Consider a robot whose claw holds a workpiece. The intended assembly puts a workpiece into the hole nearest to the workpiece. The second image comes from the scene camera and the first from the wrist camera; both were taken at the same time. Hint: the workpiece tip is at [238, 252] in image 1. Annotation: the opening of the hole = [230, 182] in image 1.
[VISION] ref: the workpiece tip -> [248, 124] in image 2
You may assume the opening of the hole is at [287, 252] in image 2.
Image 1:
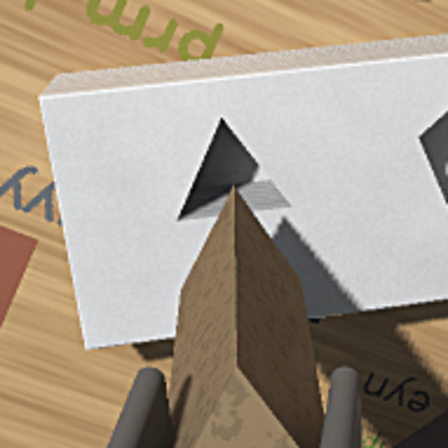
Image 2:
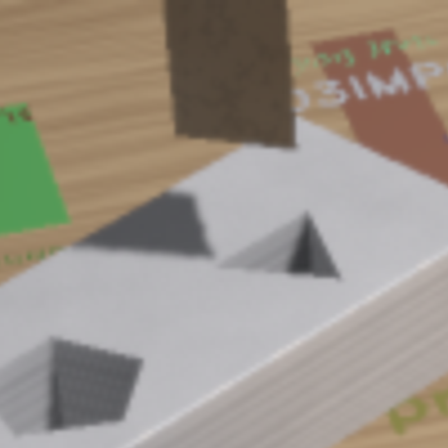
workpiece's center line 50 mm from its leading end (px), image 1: [242, 376]
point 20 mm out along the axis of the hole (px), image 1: [230, 213]
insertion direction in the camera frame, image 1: [-0.18, -0.28, 0.94]
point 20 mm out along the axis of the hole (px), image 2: [280, 145]
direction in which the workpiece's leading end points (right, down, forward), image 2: [0.07, 0.70, 0.71]
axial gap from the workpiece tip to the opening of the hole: 22 mm
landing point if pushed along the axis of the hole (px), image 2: [256, 239]
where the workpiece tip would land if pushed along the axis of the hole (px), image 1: [237, 215]

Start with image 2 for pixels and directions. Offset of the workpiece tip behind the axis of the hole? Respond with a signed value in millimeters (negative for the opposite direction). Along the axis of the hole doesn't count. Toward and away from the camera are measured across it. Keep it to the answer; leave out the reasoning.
5

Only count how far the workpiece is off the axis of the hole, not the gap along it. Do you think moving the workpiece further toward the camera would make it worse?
No
